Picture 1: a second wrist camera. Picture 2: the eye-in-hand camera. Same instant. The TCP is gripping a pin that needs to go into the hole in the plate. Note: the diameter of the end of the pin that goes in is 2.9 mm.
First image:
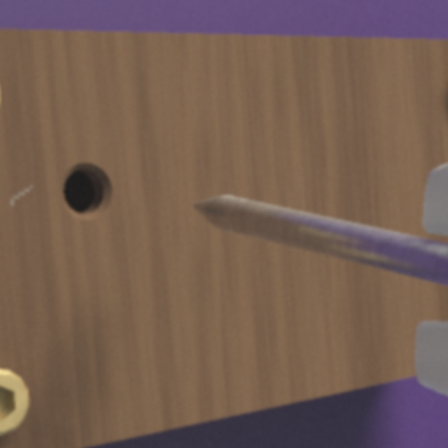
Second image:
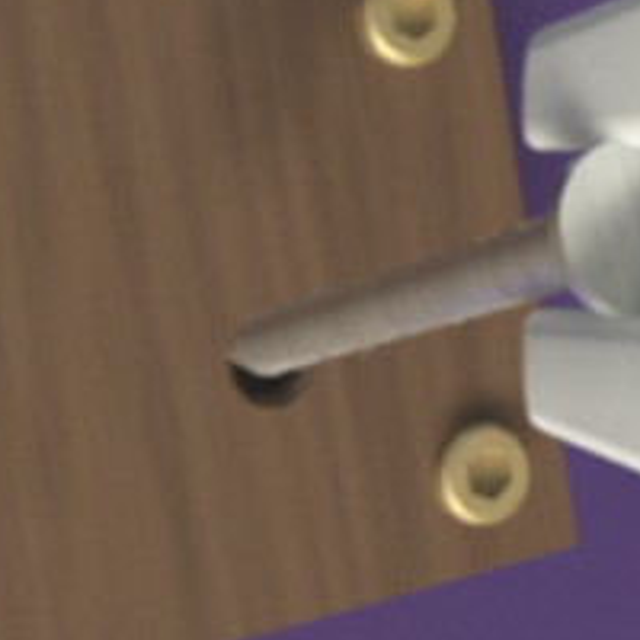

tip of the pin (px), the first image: (194, 205)
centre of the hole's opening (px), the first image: (86, 191)
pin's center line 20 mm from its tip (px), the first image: (340, 239)
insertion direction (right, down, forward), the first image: [-0.73, -0.01, 0.69]
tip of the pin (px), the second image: (230, 353)
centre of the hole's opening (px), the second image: (272, 360)
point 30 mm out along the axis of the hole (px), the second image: (548, 389)
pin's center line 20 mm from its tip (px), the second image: (408, 298)
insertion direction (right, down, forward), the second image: [-0.52, 0.00, 0.85]
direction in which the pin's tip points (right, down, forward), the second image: [-0.52, 0.16, 0.84]
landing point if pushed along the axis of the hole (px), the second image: (169, 347)
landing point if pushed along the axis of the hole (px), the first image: (142, 207)
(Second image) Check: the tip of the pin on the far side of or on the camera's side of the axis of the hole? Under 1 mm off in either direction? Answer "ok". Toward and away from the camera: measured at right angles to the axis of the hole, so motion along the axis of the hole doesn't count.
camera's side
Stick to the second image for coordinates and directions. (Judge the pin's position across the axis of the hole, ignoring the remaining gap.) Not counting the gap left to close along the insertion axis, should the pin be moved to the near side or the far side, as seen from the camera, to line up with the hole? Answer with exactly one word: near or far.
far
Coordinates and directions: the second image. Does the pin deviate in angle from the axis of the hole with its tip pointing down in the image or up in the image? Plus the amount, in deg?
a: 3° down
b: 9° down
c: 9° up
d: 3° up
b
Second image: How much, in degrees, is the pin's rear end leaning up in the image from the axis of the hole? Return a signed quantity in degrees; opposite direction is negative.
9
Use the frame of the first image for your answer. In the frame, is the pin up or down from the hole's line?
It's down from the line in the frame.
